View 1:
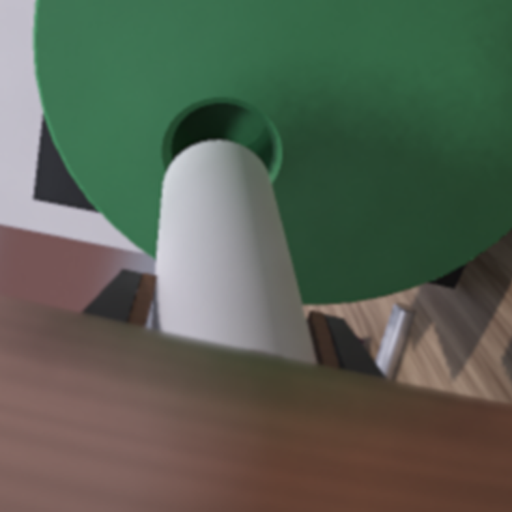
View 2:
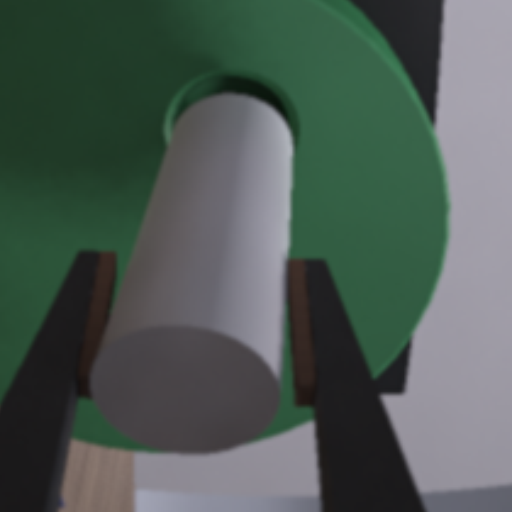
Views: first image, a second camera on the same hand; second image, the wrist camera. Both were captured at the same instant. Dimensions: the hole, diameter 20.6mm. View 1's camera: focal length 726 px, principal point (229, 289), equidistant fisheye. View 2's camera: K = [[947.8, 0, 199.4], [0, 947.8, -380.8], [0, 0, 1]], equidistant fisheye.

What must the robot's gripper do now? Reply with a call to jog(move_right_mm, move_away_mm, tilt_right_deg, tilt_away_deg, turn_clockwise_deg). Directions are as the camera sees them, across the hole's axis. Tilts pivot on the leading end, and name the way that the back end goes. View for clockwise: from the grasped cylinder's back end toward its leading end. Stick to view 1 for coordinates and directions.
jog(0.4, -1.9, -3, 4, 0)
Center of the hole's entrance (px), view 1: (221, 153)
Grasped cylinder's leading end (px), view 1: (217, 191)
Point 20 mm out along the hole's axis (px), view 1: (218, 199)
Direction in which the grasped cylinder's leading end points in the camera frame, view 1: [-0.05, -0.51, 0.86]
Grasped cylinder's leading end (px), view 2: (231, 147)
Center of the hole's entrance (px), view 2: (232, 130)
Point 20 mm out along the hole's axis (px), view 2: (229, 173)
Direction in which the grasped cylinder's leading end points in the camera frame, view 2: [0.11, 0.10, 0.99]
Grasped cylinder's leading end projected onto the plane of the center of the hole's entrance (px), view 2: (232, 121)
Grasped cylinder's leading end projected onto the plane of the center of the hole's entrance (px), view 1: (219, 162)
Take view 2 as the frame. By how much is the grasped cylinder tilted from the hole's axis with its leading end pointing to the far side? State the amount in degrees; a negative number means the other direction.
-5
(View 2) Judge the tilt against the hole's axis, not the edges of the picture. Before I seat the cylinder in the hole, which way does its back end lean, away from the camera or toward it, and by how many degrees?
Away from the camera, by 5 degrees.
